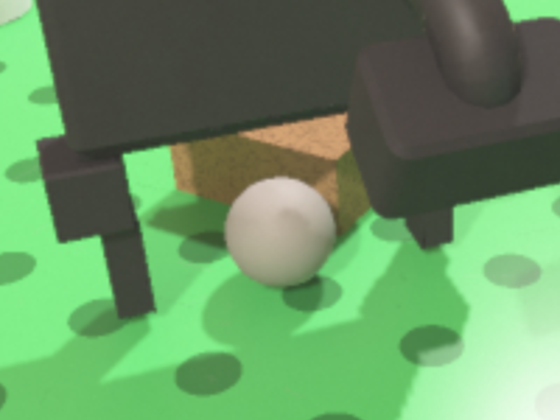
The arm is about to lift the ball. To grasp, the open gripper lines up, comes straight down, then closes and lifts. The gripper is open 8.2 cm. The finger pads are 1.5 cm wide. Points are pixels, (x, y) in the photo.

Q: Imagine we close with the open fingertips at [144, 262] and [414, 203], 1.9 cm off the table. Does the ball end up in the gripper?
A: Yes.
